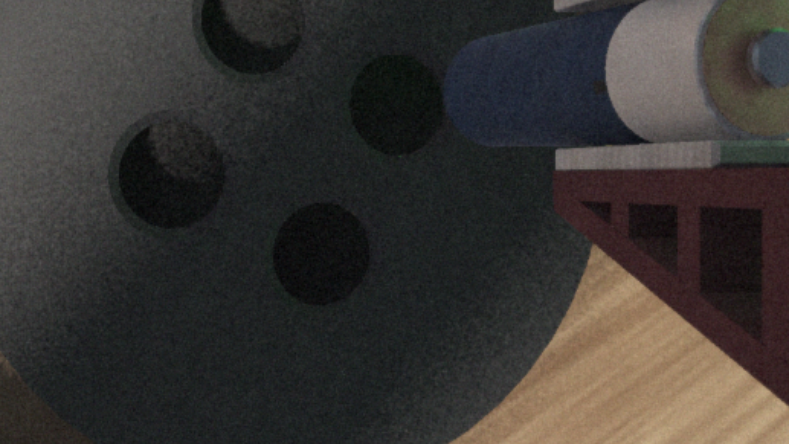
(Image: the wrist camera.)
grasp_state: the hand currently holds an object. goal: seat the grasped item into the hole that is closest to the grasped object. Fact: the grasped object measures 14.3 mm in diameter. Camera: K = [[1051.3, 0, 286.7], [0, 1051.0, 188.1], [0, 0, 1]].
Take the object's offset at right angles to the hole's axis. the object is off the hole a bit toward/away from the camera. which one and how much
away, 4.2 mm

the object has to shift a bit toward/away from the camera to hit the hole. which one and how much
toward, 4.2 mm
